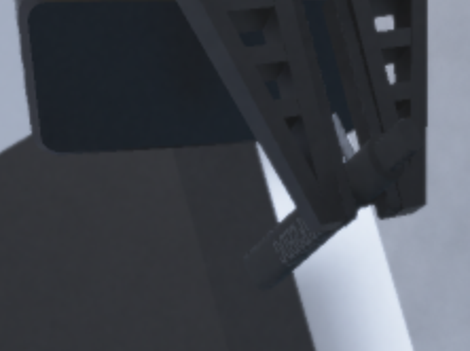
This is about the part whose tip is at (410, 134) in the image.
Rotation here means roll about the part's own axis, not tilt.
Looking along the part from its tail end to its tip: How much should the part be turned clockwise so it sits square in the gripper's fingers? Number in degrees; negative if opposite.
-11

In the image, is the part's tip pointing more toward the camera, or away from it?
toward

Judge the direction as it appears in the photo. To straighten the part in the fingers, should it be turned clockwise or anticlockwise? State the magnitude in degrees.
clockwise, 11 degrees

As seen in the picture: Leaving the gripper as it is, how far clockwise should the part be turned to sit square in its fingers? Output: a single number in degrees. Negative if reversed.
11
